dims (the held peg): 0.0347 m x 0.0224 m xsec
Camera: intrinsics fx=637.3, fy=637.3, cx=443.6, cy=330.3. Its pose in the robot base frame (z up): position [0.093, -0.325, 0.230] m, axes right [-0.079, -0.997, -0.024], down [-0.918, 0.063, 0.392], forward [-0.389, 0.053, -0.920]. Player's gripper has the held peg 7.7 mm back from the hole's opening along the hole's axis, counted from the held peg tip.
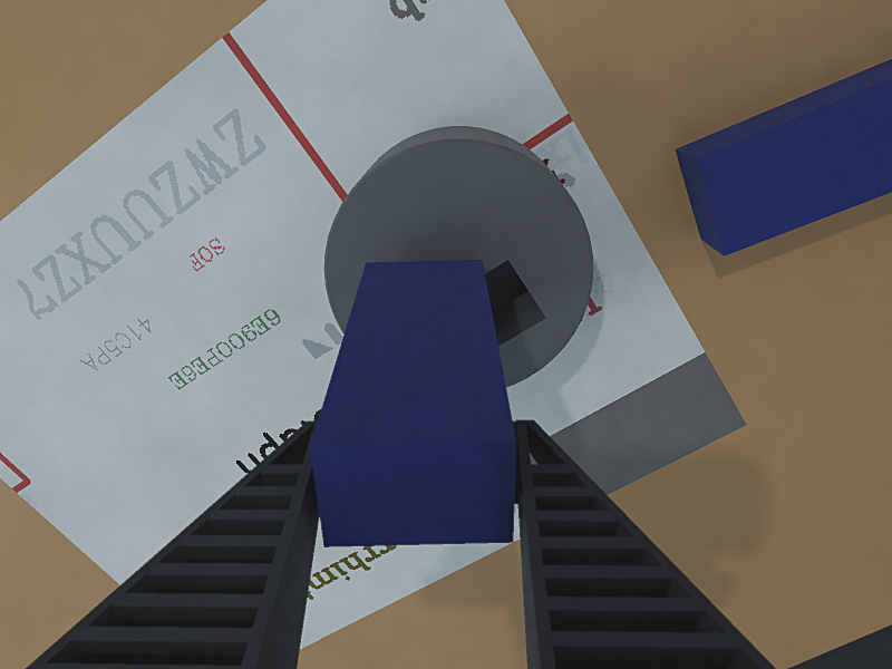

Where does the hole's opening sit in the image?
(480, 318)
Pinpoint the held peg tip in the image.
(425, 295)
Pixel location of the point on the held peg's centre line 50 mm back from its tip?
(421, 376)
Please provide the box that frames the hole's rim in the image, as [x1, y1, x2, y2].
[414, 259, 546, 372]
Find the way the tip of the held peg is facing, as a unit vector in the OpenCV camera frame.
[-0.01, -0.43, 0.90]
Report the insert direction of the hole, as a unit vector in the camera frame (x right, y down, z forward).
[0.02, -0.39, 0.92]
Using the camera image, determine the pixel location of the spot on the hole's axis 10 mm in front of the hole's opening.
(480, 330)
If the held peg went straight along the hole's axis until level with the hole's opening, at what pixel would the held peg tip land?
(426, 287)
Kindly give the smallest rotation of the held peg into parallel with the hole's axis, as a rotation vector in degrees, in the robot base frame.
[-2, 3, 0]
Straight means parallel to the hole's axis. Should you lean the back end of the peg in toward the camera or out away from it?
toward
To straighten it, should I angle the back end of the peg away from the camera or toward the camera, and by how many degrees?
Toward the camera, 2 degrees
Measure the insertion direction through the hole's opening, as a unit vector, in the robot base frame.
[0.00, 0.00, -1.00]
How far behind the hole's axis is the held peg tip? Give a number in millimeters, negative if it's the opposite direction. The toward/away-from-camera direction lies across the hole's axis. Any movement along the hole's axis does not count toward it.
-10.0
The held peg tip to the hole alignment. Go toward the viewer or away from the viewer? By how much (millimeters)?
Away, 10.0 mm
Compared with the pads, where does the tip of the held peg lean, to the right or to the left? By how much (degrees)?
Left, 2°
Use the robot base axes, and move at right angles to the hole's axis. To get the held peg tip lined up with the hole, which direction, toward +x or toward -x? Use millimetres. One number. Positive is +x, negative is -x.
-11.7
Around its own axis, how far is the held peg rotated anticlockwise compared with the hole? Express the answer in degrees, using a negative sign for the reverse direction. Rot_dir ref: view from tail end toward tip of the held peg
-33
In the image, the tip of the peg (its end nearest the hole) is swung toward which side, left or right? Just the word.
left
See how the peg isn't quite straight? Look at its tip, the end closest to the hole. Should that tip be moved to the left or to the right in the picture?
Right
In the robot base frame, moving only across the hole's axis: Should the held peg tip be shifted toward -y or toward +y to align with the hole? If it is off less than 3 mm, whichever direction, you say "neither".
-y
